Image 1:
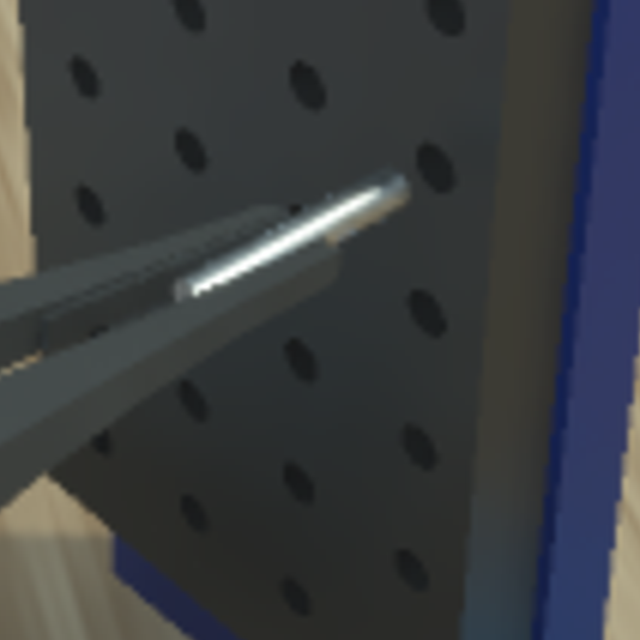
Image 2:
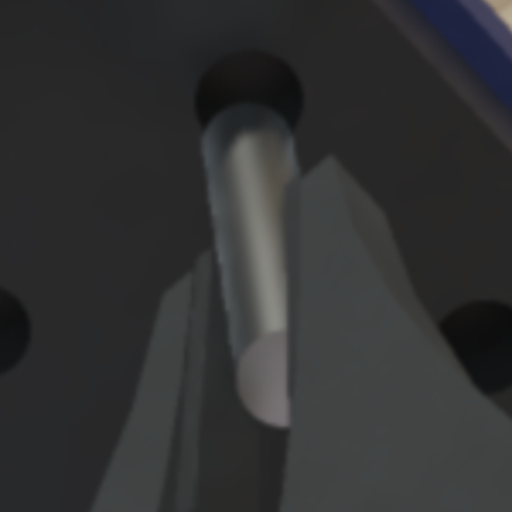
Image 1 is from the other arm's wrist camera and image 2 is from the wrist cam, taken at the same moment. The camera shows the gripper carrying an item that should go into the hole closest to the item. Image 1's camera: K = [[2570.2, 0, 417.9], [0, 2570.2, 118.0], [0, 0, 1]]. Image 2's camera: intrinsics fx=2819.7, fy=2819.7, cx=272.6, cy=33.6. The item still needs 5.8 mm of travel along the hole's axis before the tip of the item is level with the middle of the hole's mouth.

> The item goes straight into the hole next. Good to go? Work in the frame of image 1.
Yes. It's lined up and straight, so guide it straight in.
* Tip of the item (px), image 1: (393, 186)
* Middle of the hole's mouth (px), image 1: (435, 168)
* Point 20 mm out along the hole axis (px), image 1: (303, 242)
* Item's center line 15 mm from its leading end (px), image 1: (293, 242)
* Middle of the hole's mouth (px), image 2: (249, 101)
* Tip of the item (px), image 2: (247, 145)
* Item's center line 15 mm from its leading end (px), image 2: (267, 251)
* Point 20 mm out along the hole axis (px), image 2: (275, 237)
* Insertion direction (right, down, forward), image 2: [-0.07, -0.32, 0.94]
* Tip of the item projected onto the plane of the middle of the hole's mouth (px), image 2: (240, 108)
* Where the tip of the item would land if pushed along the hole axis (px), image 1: (431, 165)
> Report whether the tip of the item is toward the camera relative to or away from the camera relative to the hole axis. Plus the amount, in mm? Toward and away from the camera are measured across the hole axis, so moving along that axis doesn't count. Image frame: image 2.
0 mm
